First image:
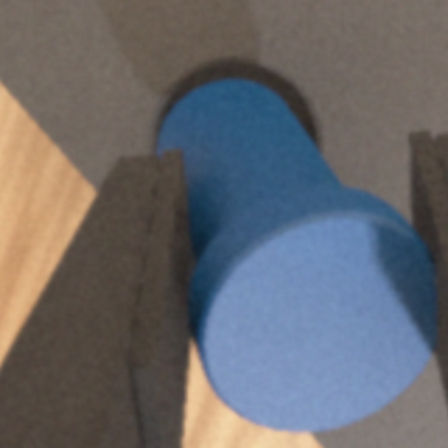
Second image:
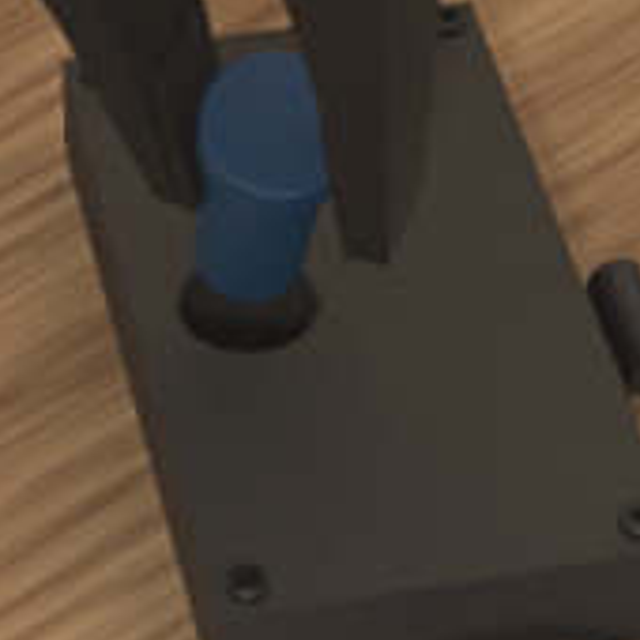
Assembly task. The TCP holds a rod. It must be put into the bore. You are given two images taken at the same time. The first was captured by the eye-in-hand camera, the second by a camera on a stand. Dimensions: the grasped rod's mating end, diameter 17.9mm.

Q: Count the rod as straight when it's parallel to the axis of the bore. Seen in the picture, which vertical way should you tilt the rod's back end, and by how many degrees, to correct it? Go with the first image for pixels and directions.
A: Up, 16°

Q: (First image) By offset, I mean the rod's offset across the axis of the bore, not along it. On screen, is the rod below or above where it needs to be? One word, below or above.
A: above

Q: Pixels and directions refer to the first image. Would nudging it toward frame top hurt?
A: Yes

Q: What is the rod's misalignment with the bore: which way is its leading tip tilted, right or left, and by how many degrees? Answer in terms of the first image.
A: Left, 15 degrees

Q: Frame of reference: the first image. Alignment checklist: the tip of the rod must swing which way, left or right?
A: right
